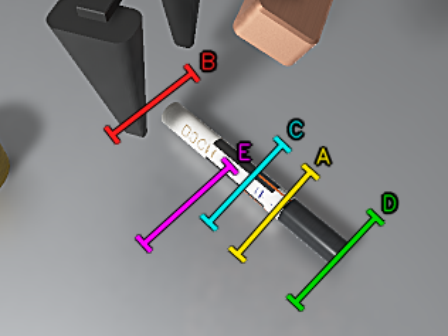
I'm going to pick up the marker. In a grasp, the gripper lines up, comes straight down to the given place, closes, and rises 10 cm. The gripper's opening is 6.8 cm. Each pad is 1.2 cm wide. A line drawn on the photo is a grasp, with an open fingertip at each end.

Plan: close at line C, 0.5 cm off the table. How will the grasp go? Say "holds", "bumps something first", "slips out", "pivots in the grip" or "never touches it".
holds
